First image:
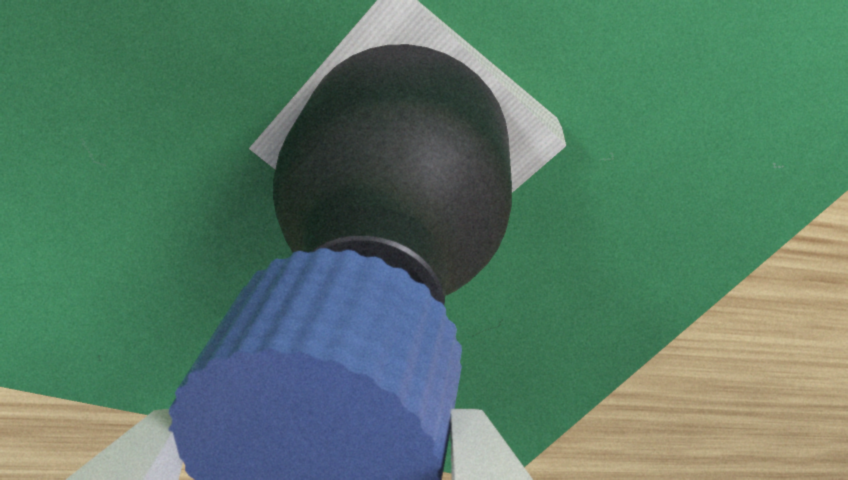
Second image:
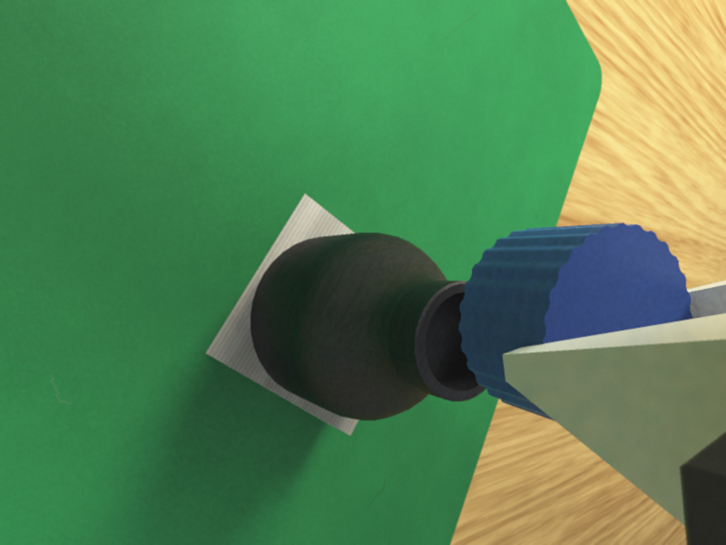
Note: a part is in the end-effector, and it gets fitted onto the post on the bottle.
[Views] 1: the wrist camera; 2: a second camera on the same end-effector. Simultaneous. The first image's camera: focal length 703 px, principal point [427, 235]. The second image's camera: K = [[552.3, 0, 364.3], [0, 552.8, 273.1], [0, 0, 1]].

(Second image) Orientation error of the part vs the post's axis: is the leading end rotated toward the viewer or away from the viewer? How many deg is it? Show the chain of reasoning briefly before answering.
If it were straight, the part would be seen about 48° from end-on
It's seen about 43° from end-on
Its rear end leans 48 - 43 = 5° toward the viewer, so its leading end points away from the viewer
Answer: 5° away
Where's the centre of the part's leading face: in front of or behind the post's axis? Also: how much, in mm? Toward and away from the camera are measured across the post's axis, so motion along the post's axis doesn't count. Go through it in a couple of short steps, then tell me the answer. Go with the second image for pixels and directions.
The second image: leading end at [531, 317], post at [464, 341]
The first image: leading end at [346, 347], post at [367, 303]
Let g be the gap along the axis, d the offset away from the second image's camera, and s the offset downward in the second image
s ≈ -7.1 mm
In the second image it looks 12.3 mm out along the axis: 0.67 g + 0.74 d + 0.03 s = 12.3
In the first image it looks -1.6 mm across the axis (right is positive): 1.0 d - 0.09 s = -1.6
Solving: g = 21.1 mm, d = -2.2 mm
Answer: 2.2 mm in front
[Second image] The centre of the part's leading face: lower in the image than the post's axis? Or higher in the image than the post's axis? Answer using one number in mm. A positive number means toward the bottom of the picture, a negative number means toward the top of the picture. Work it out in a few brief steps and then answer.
Leading end at [531, 317], post at [464, 341]
Gap along the axis ≈ 21.1 mm
Pushed straight on, it lands at [461, 310]
Its miss has a component of 30.4 px toward the top of the picture
Scale that way ≈ 4.29 px/mm
Offset = 30.4 / 4.29 = 7.1 mm
Answer: -7.1
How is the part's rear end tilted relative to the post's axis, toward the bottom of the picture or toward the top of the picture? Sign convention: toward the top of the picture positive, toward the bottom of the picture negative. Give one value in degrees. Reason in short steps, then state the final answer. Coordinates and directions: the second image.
Leading end at [531, 317]
20 mm back along its center line: [616, 329]
If it were straight, that would be at [622, 326]
The difference has a component of 3.7 px toward the bottom of the picture
At about 5.92 px/mm, that's 3.7 / 5.92 = 0.6 mm
Its rear end leans asin(0.6 / 20) = 2° that way, so its leading end points toward the top of the picture
Answer: -2
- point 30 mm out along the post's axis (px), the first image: [337, 425]
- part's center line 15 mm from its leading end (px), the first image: [317, 419]
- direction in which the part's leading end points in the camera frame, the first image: [0.16, -0.52, 0.84]
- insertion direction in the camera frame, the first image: [0.07, -0.52, 0.85]
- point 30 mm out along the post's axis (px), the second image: [572, 360]
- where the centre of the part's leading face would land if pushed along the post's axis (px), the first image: [366, 269]
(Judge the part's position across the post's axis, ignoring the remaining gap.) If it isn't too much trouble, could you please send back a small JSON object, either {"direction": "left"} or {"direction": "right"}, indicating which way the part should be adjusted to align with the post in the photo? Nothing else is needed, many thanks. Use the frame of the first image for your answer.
{"direction": "right"}
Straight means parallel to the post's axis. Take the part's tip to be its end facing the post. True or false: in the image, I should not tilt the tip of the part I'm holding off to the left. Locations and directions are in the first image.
False
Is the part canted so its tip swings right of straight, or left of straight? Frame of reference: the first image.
Right
